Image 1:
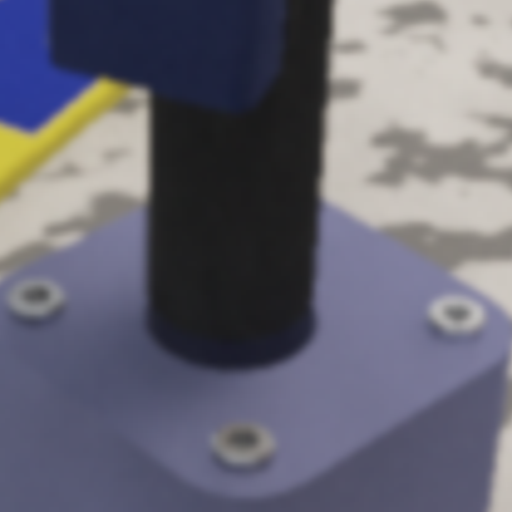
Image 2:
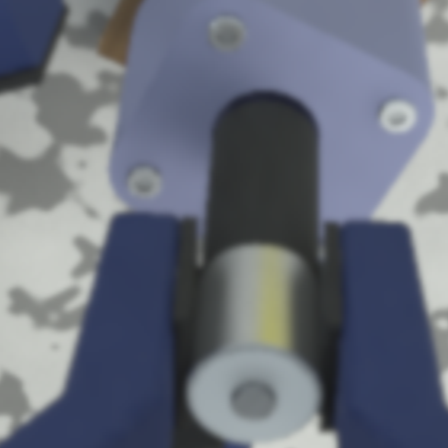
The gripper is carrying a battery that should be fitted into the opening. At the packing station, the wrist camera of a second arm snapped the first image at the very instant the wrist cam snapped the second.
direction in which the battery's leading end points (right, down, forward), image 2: [0.02, -0.64, 0.77]
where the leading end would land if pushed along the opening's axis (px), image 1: (228, 317)
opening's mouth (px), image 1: (230, 317)
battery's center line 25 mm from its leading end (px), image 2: (260, 258)
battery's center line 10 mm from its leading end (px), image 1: (234, 193)

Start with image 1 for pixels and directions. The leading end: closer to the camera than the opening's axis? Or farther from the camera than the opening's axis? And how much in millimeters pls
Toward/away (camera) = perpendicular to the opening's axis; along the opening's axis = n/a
0 mm
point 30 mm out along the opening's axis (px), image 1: (245, 6)

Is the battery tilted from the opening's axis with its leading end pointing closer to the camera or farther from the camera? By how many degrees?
0.3 degrees farther
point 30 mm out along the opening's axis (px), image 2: (261, 271)
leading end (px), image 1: (229, 292)
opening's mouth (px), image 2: (265, 137)
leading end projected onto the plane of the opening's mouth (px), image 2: (265, 136)
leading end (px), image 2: (265, 147)

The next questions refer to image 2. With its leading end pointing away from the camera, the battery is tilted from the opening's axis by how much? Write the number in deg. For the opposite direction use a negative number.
+0.1
